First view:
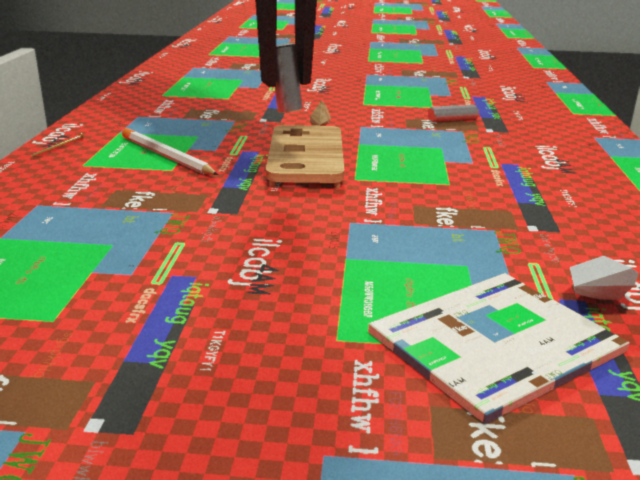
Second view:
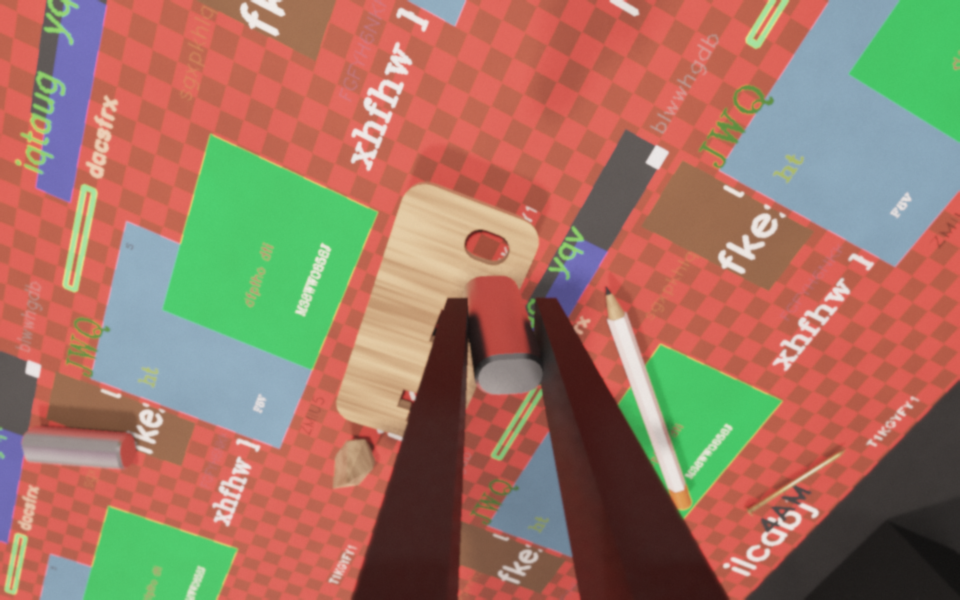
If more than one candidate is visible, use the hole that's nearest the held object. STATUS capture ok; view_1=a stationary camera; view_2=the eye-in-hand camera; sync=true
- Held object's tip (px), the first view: [290, 110]
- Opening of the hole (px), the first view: [292, 165]
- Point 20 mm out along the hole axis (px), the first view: [292, 142]
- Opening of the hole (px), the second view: [486, 247]
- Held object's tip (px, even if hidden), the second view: [490, 291]
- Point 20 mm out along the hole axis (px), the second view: [487, 261]
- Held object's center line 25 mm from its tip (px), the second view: [499, 327]
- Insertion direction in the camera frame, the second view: [0.00, -0.38, 0.93]
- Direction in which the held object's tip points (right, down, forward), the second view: [-0.09, -0.49, 0.87]
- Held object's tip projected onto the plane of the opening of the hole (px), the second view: [488, 255]
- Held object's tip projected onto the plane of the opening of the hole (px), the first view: [290, 164]

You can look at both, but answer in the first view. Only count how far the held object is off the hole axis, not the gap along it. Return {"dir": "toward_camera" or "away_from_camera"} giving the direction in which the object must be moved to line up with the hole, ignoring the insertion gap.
{"dir": "toward_camera"}

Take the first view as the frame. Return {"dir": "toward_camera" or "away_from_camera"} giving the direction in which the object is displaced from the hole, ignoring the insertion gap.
{"dir": "away_from_camera"}

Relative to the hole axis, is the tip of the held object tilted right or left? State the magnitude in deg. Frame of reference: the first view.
7 degrees right

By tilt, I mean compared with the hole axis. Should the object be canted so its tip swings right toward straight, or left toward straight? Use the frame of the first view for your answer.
Left

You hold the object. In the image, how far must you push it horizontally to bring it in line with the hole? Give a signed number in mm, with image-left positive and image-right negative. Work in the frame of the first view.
-1.8 mm

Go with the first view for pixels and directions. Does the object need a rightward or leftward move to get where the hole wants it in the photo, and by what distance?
Rightward, 1.8 mm

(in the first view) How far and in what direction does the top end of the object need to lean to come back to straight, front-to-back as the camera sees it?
5° toward the camera

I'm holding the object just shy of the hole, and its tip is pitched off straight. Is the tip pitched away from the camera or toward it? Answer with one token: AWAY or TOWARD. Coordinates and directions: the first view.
TOWARD

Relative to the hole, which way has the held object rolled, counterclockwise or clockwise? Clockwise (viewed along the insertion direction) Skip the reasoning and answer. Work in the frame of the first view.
Counterclockwise

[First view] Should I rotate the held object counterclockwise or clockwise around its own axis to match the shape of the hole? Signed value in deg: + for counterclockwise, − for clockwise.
-21

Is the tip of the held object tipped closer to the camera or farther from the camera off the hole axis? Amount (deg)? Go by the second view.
7 degrees closer

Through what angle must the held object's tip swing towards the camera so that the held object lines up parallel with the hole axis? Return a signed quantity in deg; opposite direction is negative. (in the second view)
-7

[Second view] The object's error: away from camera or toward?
Away from the camera.
